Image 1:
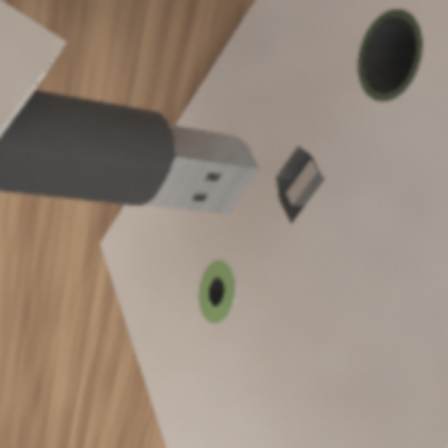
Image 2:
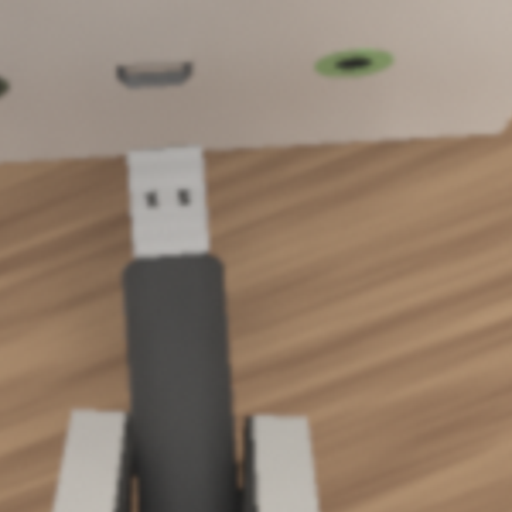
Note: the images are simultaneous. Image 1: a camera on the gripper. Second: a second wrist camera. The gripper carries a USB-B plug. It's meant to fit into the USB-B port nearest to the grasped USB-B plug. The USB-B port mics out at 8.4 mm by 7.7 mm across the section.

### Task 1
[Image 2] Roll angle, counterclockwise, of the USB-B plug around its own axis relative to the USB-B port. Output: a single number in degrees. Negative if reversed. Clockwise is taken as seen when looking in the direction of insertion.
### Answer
0
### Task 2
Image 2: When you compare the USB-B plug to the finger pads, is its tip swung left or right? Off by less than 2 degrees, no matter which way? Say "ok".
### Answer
Left
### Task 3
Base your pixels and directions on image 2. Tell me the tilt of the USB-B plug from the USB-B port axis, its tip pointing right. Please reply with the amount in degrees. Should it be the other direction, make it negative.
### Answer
-1
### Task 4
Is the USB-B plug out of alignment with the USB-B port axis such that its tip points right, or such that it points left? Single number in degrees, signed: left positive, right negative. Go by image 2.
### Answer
1
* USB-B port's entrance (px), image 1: (297, 181)
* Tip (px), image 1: (236, 171)
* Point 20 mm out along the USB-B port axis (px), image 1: (162, 159)
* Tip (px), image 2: (164, 156)
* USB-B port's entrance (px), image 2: (154, 75)
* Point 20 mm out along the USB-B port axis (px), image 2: (162, 255)
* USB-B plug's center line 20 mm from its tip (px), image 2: (177, 336)
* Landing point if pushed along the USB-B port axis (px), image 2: (161, 78)
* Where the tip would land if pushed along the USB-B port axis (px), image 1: (291, 180)
